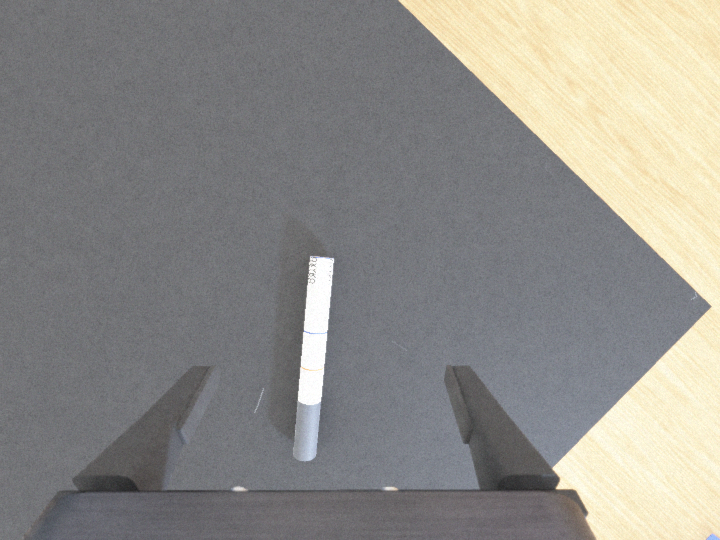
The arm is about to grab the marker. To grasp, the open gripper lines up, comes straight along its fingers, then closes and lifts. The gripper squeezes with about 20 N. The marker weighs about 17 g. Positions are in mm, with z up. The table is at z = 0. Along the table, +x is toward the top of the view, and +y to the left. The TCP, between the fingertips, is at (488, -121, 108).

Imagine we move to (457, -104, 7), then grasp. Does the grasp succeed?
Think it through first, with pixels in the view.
Open fingertips: (258, 361) and (380, 361)
Their height above the table: 7 mm
Way in: clear.
The fingers overlap it by 11 mm from their tips.
Width at the pads: 16 mm
Once gripped, the pads press on it about 5° from head-on.
Weight: about 17 g
Center of mass: (313, 357)
The pads can hold that.
Answer: Yes.

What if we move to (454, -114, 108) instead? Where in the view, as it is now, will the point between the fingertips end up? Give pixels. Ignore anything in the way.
(313, 459)

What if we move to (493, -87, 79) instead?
(265, 339)
